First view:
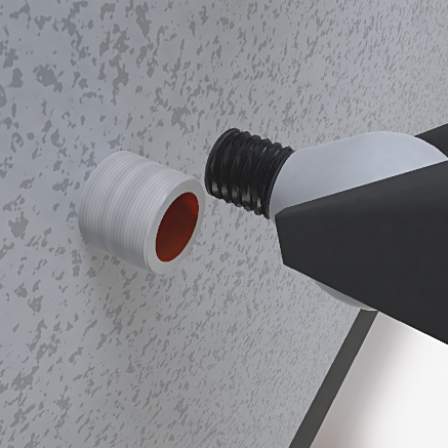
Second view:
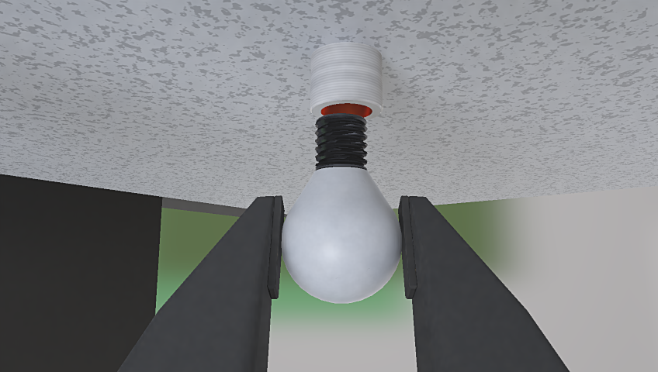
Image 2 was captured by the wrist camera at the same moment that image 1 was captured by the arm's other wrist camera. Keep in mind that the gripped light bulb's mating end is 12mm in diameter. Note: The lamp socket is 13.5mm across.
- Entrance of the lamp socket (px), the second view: (346, 111)
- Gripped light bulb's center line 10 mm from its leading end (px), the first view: (276, 182)
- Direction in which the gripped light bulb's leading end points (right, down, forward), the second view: [0.00, -0.99, 0.17]
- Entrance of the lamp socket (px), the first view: (177, 227)
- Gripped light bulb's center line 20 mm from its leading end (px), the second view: (341, 208)
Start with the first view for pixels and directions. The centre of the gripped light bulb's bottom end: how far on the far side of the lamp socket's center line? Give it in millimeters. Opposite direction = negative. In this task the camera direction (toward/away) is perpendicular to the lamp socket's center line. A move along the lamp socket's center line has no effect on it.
-8
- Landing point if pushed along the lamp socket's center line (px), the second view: (341, 90)
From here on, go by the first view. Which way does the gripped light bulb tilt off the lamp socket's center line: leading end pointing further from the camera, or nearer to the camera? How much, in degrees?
0°
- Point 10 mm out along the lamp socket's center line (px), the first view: (225, 248)
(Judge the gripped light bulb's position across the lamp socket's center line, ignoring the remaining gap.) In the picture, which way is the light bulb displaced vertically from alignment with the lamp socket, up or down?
Up
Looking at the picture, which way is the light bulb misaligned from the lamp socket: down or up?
Up
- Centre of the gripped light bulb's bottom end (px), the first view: (222, 161)
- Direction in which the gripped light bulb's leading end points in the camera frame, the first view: [-0.86, -0.37, 0.35]
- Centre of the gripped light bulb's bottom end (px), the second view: (341, 120)
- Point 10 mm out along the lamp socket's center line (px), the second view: (346, 149)
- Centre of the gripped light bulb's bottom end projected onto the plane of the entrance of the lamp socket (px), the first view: (185, 147)
